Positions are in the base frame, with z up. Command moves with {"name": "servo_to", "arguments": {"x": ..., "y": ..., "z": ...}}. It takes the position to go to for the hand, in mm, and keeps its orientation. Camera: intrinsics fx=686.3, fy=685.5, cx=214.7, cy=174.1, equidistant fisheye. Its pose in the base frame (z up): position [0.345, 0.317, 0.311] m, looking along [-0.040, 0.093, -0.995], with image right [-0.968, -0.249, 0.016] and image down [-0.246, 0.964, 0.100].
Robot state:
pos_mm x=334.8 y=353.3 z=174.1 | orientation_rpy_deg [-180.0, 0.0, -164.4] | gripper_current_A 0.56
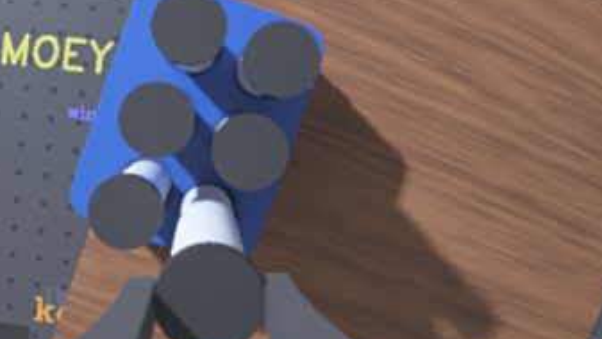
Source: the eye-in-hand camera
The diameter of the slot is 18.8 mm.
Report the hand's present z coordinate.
174.1 mm
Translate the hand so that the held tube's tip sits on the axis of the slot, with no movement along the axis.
{"name": "servo_to", "arguments": {"x": 331.7, "y": 354.0, "z": 174.1}}
